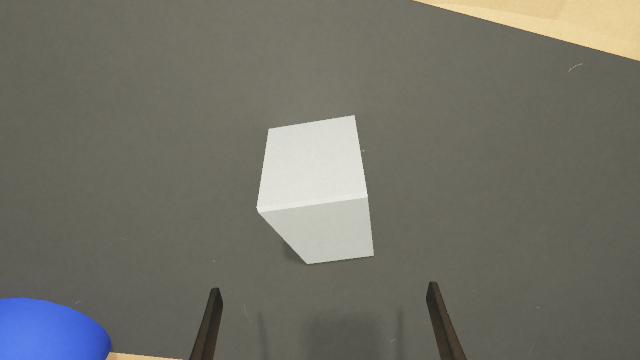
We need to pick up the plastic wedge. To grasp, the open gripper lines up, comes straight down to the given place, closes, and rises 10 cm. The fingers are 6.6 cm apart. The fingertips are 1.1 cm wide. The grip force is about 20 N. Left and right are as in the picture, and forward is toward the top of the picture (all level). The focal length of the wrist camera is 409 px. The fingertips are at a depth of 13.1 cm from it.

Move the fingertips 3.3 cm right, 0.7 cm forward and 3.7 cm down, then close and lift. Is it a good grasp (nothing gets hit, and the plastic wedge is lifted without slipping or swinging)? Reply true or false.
false
